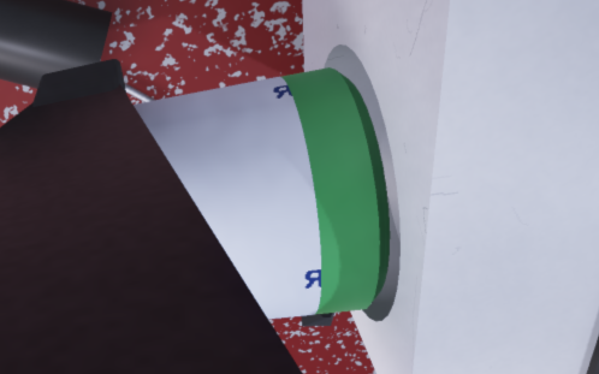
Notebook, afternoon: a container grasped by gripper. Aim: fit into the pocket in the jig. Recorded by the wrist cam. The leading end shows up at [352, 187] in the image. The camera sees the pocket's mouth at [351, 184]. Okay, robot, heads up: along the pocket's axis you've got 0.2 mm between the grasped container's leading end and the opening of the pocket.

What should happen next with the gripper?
It's lined up and straight, so push it straight in.

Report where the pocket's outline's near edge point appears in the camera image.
[395, 177]

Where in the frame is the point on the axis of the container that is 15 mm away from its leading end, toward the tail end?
[264, 200]

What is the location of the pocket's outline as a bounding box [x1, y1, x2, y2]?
[318, 45, 400, 320]

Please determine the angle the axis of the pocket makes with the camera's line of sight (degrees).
77

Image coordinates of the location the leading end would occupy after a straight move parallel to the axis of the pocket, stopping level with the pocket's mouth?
[353, 187]
